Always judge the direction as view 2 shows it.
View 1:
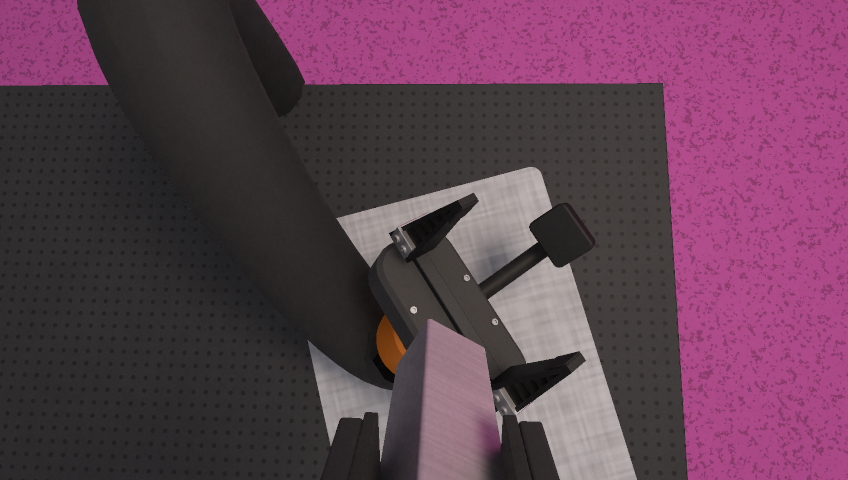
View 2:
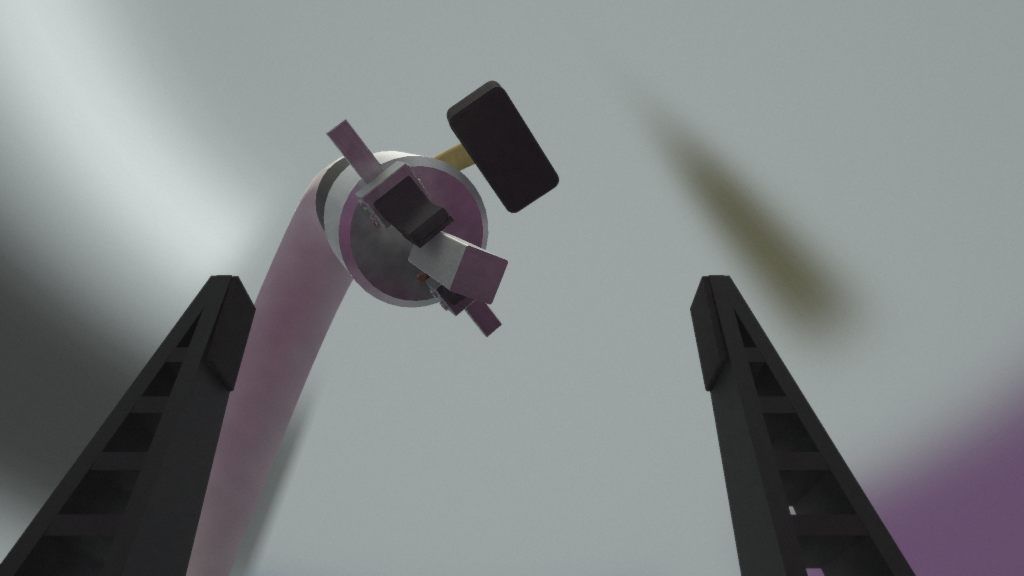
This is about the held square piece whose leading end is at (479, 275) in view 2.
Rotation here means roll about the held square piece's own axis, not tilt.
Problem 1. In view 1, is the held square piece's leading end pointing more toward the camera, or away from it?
Away
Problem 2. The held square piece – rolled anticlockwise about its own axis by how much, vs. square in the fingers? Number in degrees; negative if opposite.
31
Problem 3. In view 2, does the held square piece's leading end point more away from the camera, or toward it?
Toward
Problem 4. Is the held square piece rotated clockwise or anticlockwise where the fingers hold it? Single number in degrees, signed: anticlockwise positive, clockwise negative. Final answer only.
31
